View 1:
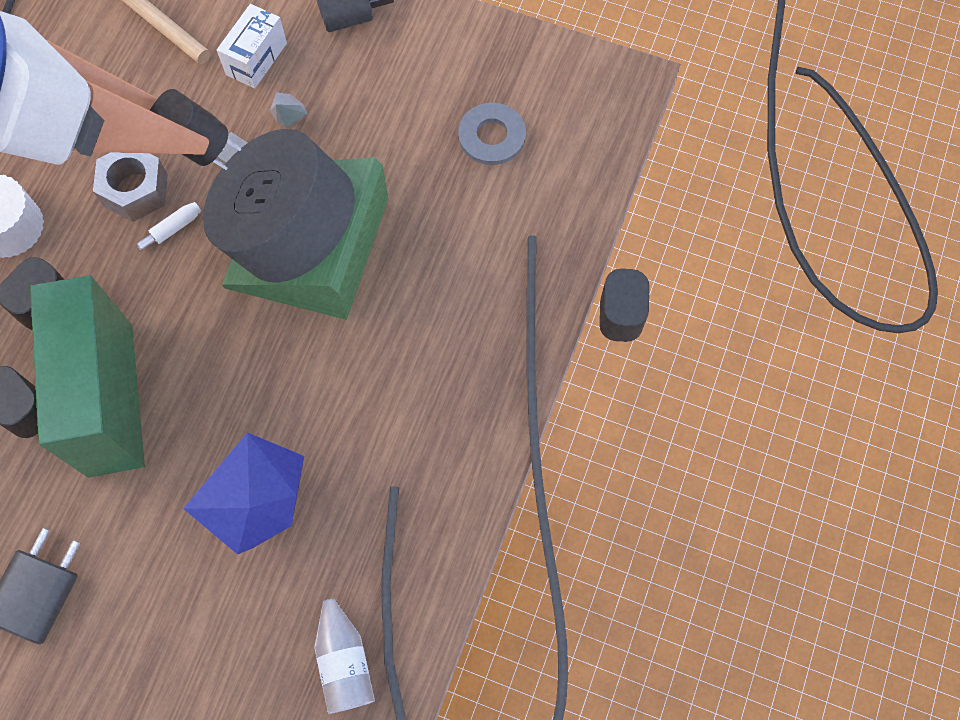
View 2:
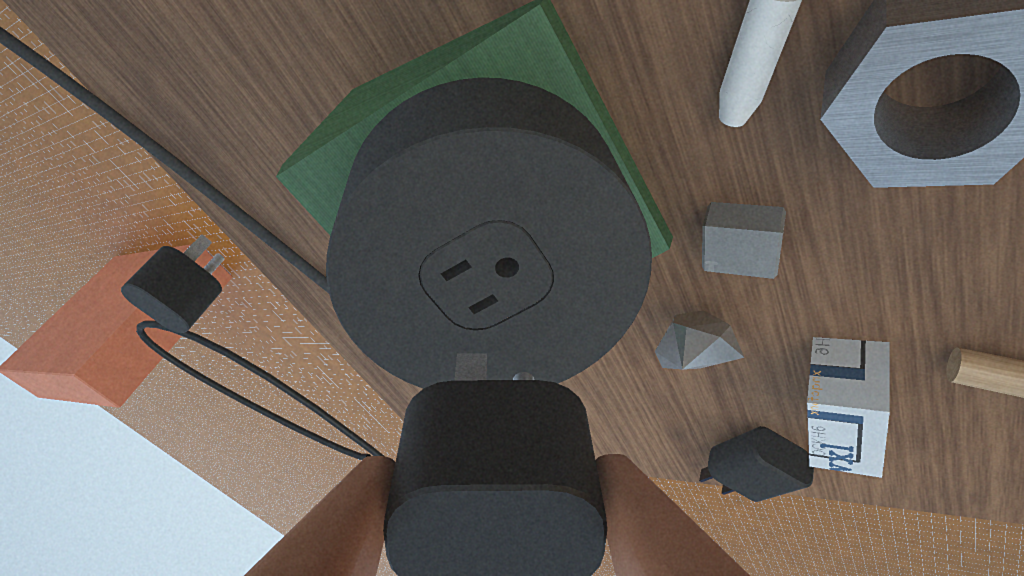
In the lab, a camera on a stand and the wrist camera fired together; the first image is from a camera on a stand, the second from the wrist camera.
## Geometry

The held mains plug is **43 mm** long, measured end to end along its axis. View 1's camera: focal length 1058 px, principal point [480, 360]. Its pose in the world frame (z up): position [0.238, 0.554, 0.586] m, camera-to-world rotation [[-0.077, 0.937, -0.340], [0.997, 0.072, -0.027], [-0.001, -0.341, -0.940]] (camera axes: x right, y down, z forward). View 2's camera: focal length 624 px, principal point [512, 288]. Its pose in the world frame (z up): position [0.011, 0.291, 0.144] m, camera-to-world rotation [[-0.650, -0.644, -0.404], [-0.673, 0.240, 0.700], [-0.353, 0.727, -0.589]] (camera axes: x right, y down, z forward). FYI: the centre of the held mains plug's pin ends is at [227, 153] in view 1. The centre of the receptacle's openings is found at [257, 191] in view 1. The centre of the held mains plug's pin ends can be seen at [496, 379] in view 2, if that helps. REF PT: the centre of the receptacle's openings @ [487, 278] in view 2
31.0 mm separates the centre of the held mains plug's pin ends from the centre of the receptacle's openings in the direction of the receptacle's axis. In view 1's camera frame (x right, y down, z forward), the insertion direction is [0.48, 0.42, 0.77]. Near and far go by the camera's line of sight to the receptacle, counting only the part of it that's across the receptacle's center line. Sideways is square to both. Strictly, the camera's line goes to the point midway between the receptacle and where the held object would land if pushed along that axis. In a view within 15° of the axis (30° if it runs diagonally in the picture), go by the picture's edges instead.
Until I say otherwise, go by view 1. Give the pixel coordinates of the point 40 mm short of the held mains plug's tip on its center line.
[172, 118]
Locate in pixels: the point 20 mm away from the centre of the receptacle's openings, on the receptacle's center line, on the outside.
[234, 172]
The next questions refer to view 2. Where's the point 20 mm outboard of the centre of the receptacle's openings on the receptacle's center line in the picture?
[491, 328]
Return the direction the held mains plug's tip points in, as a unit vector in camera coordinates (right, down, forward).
[-0.02, -0.48, 0.88]
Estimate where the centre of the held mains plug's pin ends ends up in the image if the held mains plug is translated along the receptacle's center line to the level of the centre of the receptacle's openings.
[489, 295]
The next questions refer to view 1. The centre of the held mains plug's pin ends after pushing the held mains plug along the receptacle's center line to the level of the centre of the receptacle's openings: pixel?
[263, 184]
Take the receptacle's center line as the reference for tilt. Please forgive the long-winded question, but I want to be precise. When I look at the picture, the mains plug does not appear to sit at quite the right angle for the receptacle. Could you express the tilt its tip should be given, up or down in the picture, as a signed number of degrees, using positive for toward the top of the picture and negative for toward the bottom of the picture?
-7°
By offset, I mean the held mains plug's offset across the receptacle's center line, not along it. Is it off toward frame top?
Yes
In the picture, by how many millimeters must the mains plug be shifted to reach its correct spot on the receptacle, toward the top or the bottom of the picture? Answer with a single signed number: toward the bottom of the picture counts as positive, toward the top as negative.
+5.4 mm
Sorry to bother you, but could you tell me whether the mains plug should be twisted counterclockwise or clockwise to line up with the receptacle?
Counterclockwise
